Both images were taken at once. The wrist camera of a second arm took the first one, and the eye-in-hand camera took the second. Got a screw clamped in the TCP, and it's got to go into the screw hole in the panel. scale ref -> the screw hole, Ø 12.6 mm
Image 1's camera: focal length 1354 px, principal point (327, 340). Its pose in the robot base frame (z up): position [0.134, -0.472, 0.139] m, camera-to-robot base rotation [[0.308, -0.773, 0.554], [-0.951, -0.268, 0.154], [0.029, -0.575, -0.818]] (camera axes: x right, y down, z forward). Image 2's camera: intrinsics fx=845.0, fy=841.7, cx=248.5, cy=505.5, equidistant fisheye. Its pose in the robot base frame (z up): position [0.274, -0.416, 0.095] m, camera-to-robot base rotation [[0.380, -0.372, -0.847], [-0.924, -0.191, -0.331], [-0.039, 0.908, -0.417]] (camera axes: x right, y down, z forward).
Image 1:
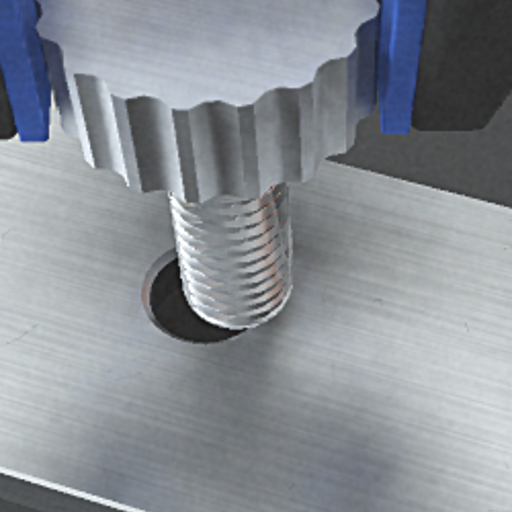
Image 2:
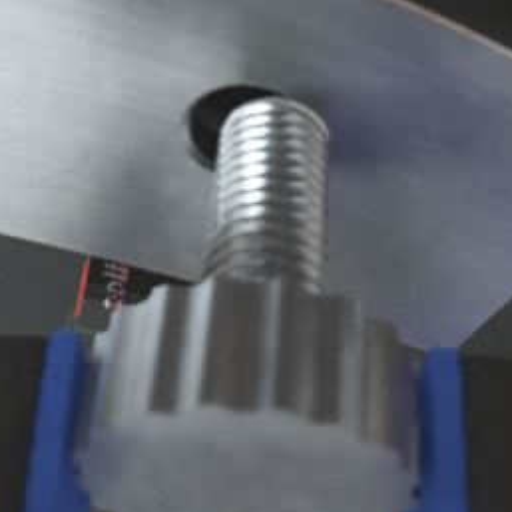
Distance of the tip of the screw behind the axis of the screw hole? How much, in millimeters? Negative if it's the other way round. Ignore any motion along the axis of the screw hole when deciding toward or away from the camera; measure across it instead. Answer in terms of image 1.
0
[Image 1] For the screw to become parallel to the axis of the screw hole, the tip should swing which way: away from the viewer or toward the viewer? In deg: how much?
toward, 2°
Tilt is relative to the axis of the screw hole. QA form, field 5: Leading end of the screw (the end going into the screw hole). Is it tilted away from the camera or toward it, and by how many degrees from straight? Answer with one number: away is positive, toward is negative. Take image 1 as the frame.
2°
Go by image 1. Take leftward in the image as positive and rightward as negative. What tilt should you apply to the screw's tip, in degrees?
2°
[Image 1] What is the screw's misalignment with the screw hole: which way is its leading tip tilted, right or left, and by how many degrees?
Right, 2 degrees
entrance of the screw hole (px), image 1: (207, 290)
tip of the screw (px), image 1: (238, 286)
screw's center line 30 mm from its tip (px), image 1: (218, 90)
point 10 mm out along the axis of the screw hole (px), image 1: (203, 231)
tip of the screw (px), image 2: (275, 136)
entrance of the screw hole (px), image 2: (244, 133)
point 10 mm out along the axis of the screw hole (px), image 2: (240, 195)
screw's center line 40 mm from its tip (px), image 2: (247, 461)
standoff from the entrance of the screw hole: 0 mm
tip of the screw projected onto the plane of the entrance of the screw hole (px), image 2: (275, 133)
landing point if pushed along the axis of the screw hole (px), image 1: (239, 288)
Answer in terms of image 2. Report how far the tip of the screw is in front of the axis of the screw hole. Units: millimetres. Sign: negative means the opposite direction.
0
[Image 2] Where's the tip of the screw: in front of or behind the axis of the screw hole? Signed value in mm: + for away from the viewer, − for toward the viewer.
0
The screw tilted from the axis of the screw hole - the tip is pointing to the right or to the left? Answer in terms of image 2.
right
